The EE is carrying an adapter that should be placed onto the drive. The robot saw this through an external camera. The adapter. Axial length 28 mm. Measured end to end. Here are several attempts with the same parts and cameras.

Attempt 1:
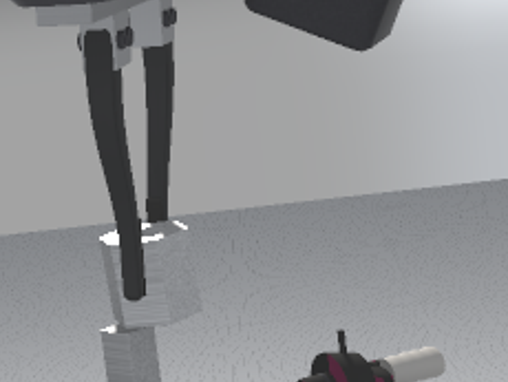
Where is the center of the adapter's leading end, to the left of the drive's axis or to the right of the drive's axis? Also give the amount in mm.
10.4 mm right
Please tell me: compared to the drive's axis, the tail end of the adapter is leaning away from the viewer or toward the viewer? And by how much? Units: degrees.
2° toward
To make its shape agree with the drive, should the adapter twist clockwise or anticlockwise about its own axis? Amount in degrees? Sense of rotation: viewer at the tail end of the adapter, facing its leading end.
29° clockwise
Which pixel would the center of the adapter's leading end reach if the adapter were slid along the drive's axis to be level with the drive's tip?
(158, 319)
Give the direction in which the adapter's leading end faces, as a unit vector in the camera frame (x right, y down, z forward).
[0.19, 0.97, 0.15]

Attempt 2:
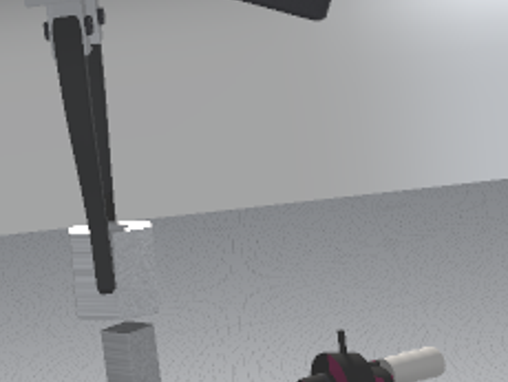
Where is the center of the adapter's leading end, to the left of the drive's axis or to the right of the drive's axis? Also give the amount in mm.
2.6 mm left
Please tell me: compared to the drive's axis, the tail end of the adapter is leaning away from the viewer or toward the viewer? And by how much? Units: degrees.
2° away
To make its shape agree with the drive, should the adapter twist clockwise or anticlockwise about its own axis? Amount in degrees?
18° clockwise
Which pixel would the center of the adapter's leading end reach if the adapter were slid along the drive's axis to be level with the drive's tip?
(118, 326)
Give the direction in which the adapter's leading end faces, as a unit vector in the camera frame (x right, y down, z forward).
[0.09, 0.99, 0.08]

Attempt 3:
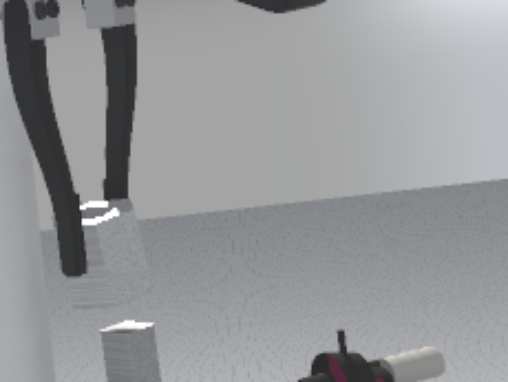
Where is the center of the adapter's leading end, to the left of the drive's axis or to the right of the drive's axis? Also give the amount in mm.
3.5 mm left
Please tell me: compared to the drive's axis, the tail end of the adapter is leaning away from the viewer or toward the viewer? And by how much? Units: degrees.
4° toward
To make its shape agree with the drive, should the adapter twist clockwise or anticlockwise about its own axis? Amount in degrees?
18° clockwise
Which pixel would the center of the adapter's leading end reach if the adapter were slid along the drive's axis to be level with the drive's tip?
(115, 326)
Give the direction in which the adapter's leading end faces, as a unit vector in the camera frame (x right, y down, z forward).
[0.24, 0.95, 0.19]

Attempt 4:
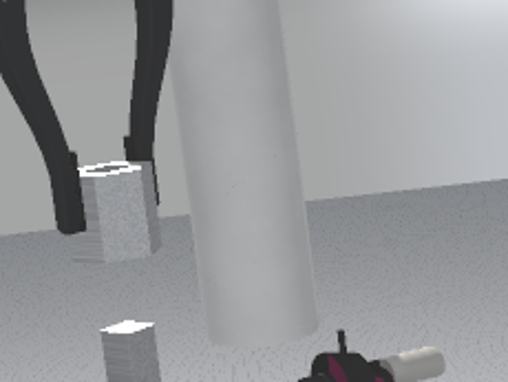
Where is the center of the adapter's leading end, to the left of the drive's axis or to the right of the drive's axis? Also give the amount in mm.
0.0 mm
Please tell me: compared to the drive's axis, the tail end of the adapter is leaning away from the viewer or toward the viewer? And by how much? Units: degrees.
0°
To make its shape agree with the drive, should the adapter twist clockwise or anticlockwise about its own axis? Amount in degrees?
0°
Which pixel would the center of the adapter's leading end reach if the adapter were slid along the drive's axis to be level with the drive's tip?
(127, 327)
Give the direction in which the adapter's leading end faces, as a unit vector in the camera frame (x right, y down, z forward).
[0.14, 0.98, 0.12]
